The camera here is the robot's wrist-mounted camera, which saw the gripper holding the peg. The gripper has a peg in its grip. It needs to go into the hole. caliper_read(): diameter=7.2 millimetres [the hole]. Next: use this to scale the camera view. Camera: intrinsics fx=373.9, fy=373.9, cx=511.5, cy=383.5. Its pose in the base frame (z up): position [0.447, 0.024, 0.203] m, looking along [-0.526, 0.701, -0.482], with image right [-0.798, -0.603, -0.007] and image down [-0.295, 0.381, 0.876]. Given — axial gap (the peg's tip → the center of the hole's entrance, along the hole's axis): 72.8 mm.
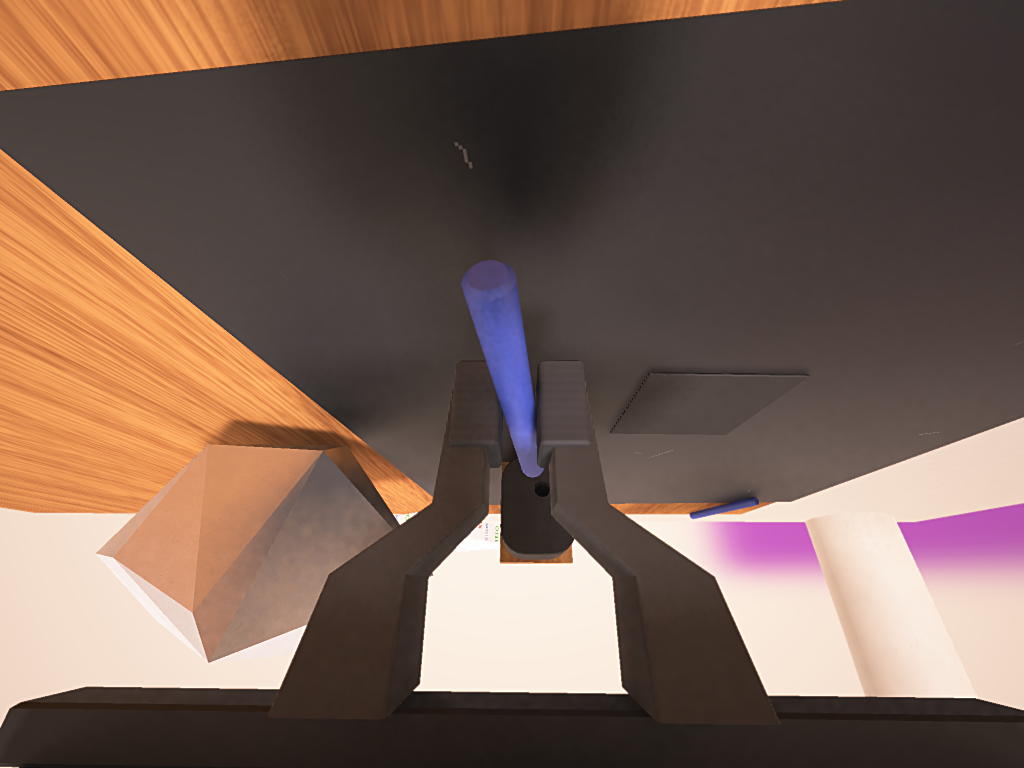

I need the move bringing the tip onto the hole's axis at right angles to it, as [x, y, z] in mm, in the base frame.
[-5.2, -4.1, -11.3]

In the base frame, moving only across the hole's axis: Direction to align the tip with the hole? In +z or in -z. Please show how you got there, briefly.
Move right ≈ 6.7 mm, along [-0.79, -0.62, -0.01]
Move down in the image ≈ -11.2 mm, along [-0.01, 0.00, 1.00]
z: 6.7 × -0.01 + -11.2 × 1.0 = -11.3 mm
=> -z

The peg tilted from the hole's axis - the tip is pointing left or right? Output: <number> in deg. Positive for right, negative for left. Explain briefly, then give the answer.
Tip at [532, 466]
50 mm back along its center line: [509, 366]
If it were straight, that would be at [543, 370]
The difference has a component of 33.8 px left
At about 6.69 px/mm, that's 33.8 / 6.69 = 5.1 mm
Its rear end leans asin(5.1 / 50) = 6° that way, so its tip points right
=> 6

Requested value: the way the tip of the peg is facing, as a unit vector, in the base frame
[-0.69, 0.72, 0.02]

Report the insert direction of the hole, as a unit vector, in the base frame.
[-0.62, 0.79, 0.00]

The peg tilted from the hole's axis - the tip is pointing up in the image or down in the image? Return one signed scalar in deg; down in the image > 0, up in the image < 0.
1

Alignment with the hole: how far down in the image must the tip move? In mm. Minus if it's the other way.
-11.2

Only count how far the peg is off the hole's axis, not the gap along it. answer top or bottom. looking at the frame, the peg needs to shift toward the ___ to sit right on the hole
top

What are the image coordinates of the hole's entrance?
[542, 488]

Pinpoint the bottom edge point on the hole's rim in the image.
[542, 497]

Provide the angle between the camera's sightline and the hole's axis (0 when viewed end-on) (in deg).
14°

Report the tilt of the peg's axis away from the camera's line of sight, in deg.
18°

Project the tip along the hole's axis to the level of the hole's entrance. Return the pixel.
[527, 514]
